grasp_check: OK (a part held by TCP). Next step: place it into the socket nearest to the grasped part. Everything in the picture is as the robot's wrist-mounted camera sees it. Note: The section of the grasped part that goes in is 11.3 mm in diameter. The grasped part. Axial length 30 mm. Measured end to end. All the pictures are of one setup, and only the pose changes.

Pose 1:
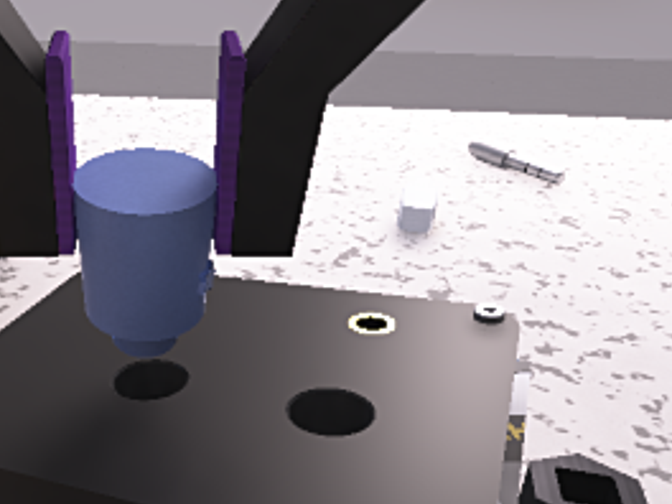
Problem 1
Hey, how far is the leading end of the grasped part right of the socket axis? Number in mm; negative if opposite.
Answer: -0.1
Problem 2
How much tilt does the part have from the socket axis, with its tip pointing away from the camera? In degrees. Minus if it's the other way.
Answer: 11
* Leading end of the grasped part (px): (145, 337)
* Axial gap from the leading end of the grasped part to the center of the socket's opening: 6.7 mm

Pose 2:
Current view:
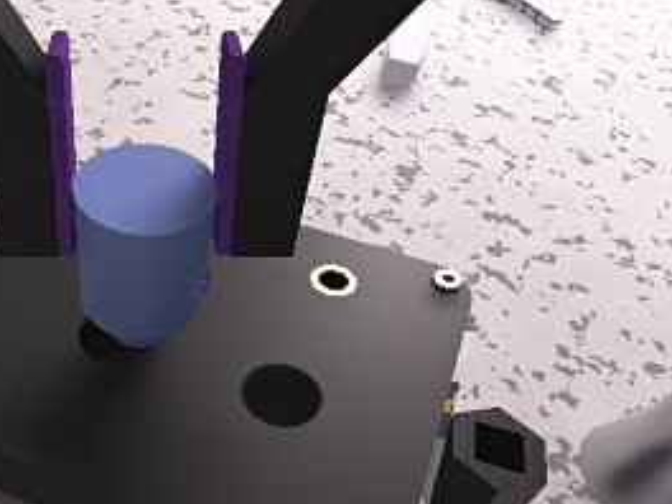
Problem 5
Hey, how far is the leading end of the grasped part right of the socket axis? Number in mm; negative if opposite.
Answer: 4.5
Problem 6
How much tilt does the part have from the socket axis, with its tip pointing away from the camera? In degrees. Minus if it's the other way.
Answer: 2
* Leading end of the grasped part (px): (139, 323)
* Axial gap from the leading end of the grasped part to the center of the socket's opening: 2.5 mm
